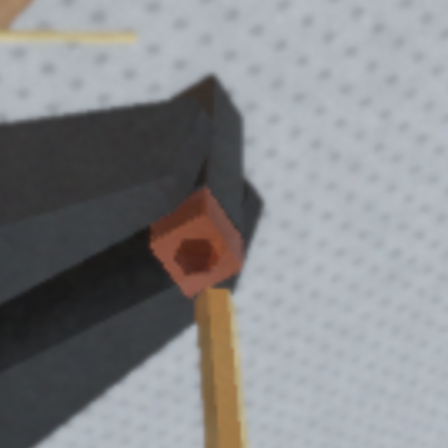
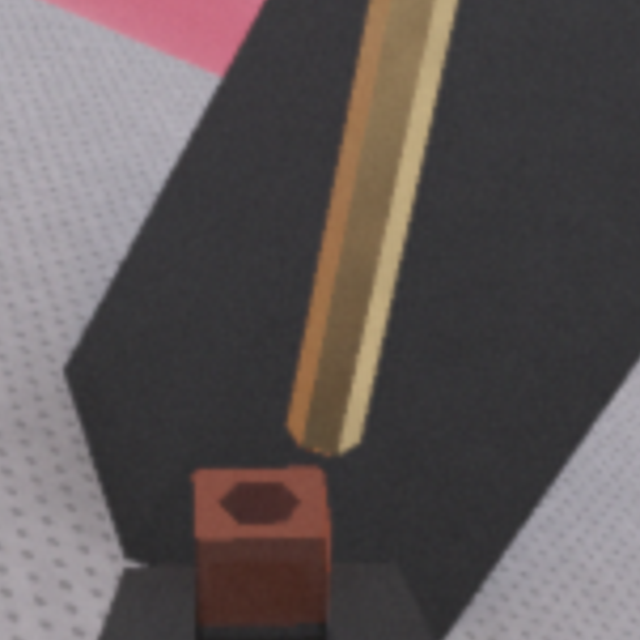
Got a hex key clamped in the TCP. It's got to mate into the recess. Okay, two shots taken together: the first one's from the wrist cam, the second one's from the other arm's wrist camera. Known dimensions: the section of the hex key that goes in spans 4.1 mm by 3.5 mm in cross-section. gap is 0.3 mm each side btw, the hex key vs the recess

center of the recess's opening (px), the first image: (196, 256)
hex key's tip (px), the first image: (214, 300)
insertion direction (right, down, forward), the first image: [0.01, -0.62, 0.78]
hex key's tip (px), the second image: (322, 437)
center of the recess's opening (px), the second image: (260, 502)
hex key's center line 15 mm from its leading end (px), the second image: (374, 189)
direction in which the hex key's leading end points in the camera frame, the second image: [-0.16, 0.86, 0.49]
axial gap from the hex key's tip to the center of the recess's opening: 4.0 mm
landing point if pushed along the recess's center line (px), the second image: (320, 498)
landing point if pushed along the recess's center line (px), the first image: (215, 280)

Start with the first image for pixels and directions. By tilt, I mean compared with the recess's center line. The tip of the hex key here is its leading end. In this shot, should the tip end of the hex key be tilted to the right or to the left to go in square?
It should be tilted to the right.

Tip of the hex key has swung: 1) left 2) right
1

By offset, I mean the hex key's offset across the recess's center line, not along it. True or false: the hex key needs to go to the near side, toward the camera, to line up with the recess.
True

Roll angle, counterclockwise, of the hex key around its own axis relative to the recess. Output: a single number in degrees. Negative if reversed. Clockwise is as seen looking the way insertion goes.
-11

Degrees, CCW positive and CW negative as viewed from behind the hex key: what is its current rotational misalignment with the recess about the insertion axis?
-11°

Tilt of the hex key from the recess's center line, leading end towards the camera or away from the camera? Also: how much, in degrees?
7° towards

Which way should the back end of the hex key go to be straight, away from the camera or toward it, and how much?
Toward the camera, 7 degrees.
